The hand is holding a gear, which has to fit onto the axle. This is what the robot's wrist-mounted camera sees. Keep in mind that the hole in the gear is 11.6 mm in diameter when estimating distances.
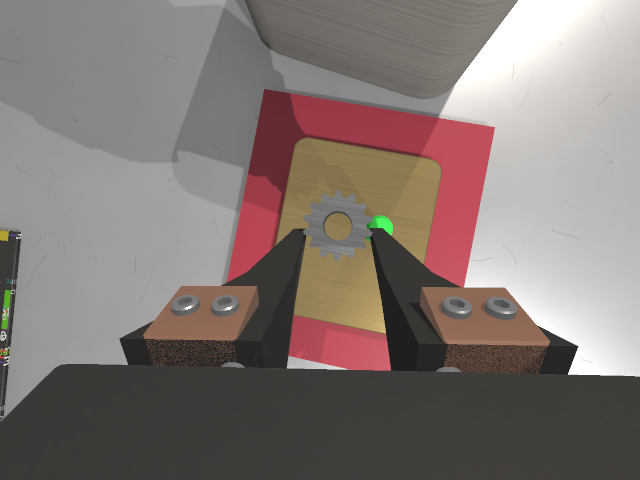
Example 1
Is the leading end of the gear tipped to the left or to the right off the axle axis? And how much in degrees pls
1.1° right

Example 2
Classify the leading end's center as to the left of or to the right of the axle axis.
Left

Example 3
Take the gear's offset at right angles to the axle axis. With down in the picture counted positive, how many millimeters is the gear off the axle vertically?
-0.7 mm

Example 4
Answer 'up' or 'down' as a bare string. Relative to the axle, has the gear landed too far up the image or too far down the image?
up

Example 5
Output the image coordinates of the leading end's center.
(338, 226)

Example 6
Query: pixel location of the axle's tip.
(380, 228)

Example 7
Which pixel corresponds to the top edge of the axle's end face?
(380, 218)

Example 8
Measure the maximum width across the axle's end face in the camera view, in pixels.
21

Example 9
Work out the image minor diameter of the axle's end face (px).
20

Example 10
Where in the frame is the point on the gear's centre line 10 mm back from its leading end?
(337, 225)

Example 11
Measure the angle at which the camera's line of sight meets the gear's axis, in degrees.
2.5

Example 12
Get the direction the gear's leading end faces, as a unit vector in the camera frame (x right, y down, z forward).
[0.09, 0.01, 1.00]

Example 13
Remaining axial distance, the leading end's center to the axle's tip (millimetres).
Can't tell exactly when looking along the axis: about 0 to 6 mm. A side view would help.

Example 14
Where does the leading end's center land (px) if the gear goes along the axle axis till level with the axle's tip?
(338, 226)

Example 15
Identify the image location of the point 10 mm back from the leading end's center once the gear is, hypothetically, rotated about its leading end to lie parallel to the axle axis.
(338, 225)
